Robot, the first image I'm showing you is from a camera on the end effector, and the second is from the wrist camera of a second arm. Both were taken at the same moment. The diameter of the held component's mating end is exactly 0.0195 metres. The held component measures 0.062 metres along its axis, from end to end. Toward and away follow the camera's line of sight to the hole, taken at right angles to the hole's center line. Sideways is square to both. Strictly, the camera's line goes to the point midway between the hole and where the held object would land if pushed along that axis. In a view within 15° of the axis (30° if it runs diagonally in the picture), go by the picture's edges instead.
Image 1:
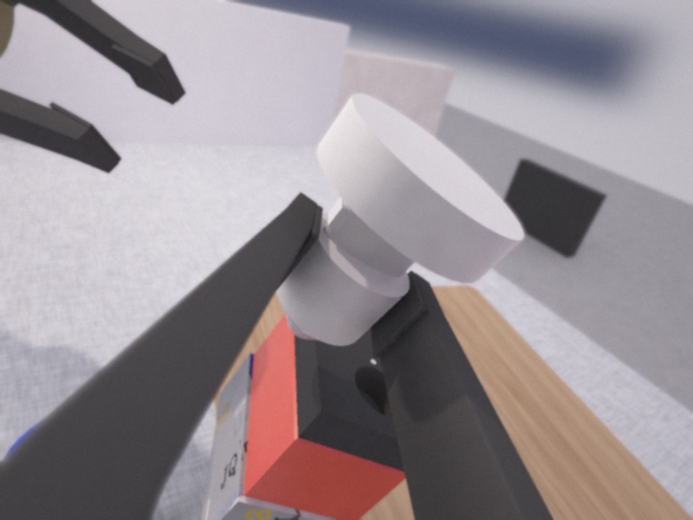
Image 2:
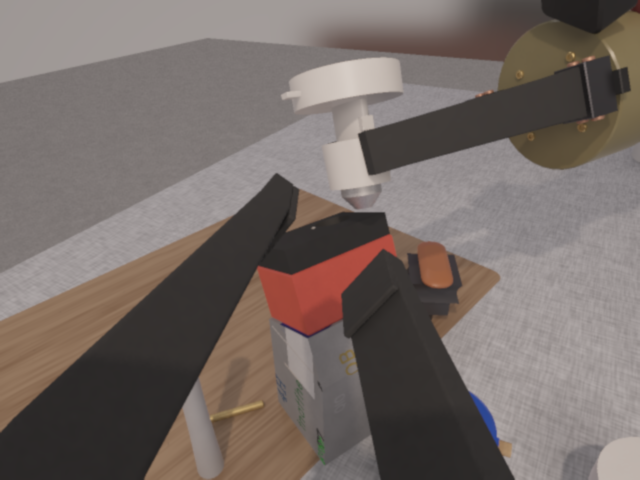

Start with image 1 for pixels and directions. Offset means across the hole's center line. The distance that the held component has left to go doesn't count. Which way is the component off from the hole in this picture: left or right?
left
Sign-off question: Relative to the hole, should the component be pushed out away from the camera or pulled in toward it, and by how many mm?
Out away from the camera, 17.8 mm
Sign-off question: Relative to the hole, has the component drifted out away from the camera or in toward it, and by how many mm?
In toward the camera, 17.8 mm
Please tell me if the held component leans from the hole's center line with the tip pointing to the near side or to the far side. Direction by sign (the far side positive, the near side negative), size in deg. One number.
+5.0
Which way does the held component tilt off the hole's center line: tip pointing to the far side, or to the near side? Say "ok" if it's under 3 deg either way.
far side
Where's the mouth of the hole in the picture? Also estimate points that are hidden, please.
[379, 390]
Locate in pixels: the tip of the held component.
[300, 327]
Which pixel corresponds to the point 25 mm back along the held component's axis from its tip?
[348, 270]
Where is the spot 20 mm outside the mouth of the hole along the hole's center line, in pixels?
[418, 351]
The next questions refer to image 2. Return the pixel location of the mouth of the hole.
[333, 220]
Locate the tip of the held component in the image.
[363, 207]
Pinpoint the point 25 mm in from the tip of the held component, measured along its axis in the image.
[356, 155]
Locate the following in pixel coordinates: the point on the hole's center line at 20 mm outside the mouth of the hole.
[324, 186]
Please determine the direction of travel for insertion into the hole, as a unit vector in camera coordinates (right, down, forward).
[0.25, 0.95, 0.21]
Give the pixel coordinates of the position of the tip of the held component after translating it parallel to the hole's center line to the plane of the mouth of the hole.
[367, 224]
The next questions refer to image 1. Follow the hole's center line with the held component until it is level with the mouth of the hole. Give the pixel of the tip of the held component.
[285, 345]
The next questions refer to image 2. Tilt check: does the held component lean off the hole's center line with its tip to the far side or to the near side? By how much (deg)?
2.4 deg to the near side
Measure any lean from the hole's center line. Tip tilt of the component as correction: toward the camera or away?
As correction, the tip should be tilted 2.4° away from the camera.
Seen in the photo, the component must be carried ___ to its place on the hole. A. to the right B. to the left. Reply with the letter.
B
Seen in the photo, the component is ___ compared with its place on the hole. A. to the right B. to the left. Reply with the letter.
A
